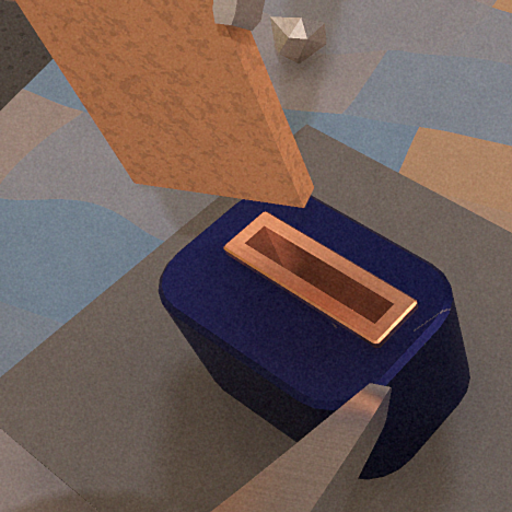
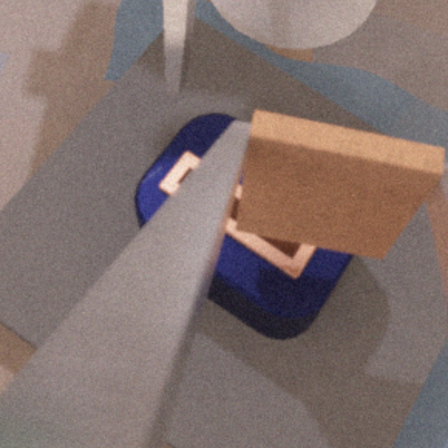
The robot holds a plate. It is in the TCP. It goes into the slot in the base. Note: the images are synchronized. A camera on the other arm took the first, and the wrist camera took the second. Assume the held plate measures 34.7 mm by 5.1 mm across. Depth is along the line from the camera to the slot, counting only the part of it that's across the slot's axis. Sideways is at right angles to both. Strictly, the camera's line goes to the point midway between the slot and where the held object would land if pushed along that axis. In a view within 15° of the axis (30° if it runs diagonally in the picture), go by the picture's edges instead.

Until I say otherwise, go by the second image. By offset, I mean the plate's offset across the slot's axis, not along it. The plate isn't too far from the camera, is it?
No, it isn't.

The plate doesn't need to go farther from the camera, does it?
Yes, it does.

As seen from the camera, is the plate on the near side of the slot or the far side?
near

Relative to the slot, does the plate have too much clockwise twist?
No.

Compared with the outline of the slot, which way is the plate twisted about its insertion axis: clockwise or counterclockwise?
It's twisted counterclockwise.

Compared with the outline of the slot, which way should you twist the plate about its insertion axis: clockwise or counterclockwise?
Twist it clockwise.

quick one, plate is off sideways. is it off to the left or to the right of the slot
to the right
